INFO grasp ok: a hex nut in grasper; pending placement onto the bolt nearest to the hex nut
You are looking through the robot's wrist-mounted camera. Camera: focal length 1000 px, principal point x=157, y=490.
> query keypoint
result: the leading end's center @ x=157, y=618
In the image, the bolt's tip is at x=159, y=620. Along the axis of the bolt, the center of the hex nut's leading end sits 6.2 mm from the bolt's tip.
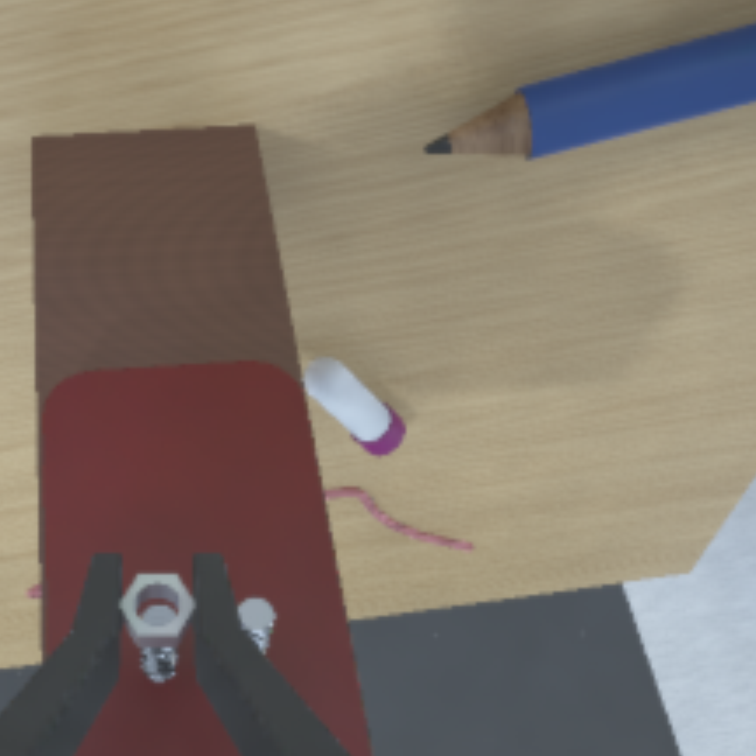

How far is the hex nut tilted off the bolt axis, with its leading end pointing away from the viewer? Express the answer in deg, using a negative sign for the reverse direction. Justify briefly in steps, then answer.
Leading end at x=157, y=618
10 mm back along its center line: x=157, y=590
If it were straight, that would be at x=157, y=590
The difference has a component of 0.0 px toward the viewer
At about 6.51 px/mm, that's 0.0 / 6.51 = 0.0 mm
Its back end leans asin(0.0 / 10) = 0° that way
Answer: 0

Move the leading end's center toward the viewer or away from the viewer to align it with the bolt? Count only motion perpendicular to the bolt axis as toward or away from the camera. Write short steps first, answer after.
Leading end at x=157, y=618, bolt at x=159, y=620
Gap along the axis ≈ 6.2 mm
Pushed straight on, it lands at x=157, y=634
Its miss has a component of 13.4 px toward the viewer
Scale that way ≈ 6.02 px/mm
Offset = 13.4 / 6.02 = 2.2 mm
Answer: Away

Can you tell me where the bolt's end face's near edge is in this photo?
x=159, y=638

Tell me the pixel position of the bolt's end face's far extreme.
x=159, y=603

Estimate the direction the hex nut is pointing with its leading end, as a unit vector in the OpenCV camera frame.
[0.00, 0.50, 0.86]
